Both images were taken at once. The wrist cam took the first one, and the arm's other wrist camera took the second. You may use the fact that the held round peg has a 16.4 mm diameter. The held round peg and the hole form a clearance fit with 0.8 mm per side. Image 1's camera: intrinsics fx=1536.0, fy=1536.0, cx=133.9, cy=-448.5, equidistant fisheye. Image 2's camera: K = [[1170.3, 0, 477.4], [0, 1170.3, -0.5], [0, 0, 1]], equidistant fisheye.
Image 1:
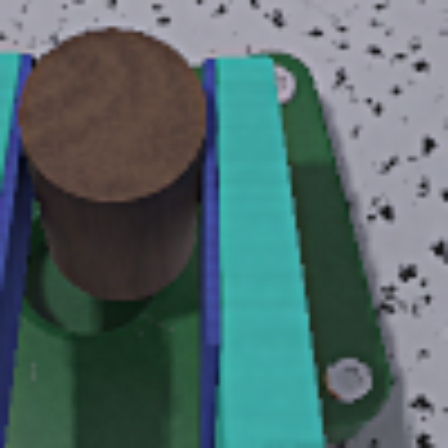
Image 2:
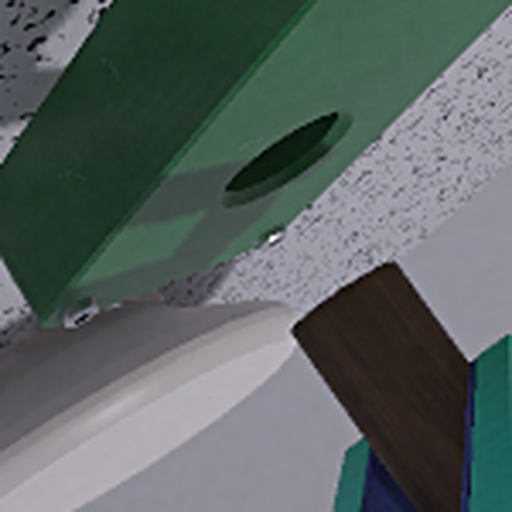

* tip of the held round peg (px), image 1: (120, 230)
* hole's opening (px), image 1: (88, 261)
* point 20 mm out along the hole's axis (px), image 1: (81, 219)
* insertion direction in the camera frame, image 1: [0.01, 0.65, 0.76]
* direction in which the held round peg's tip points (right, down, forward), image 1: [0.01, 0.65, 0.76]
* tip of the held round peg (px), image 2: (343, 297)
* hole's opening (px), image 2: (287, 160)
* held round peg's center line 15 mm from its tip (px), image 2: (411, 392)
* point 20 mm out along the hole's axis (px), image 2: (375, 285)
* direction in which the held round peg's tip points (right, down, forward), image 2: [-0.59, -0.77, 0.26]
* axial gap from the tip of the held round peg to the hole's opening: 18.7 mm
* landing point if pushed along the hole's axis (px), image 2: (262, 180)
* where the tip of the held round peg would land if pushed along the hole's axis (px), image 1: (124, 268)

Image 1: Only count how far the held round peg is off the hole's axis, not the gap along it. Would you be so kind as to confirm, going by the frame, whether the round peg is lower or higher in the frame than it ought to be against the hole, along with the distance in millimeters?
Lower, 1.0 mm

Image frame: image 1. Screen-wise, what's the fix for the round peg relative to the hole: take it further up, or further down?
Take it further up on the screen.

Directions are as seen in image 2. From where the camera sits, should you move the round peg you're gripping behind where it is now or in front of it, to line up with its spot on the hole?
In front

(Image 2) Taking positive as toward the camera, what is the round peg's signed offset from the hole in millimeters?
-1.4 mm
